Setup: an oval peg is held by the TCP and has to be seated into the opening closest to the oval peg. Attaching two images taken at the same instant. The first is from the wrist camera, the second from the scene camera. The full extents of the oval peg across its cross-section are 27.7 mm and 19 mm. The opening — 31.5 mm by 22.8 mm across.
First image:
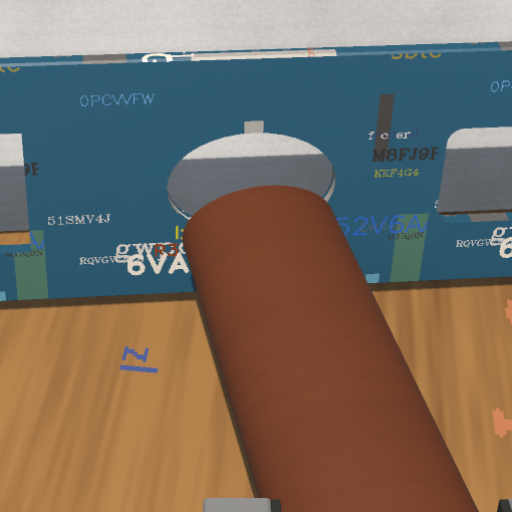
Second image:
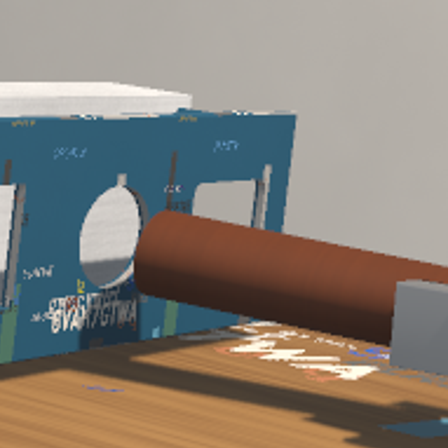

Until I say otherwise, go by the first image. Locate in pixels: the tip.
(258, 229)
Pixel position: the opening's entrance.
(251, 185)
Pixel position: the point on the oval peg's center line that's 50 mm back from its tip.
(342, 444)
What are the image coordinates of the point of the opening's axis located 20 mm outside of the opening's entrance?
(266, 251)
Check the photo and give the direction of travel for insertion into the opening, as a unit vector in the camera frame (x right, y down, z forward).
[-0.09, -0.53, 0.84]
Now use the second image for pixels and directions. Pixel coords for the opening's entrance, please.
(115, 236)
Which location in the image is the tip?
(158, 252)
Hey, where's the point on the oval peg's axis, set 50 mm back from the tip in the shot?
(372, 297)
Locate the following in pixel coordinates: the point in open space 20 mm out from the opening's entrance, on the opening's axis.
(195, 251)
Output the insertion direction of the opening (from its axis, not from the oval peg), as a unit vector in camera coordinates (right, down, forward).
[-0.90, -0.14, 0.42]
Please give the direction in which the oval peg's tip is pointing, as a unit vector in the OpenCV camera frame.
[-0.93, -0.17, 0.32]
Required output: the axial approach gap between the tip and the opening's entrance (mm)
11 mm
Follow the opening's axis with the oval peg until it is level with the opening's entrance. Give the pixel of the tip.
(113, 244)
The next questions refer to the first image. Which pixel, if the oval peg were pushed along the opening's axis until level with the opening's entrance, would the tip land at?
(250, 193)
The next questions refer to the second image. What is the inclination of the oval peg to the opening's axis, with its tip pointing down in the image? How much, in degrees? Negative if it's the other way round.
-1
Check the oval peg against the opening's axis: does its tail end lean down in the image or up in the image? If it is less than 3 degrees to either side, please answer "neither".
neither
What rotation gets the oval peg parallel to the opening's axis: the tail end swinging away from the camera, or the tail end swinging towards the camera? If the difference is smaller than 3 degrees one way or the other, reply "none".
towards
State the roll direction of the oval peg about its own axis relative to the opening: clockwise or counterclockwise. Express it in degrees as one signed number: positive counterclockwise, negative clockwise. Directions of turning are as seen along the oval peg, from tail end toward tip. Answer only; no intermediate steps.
0
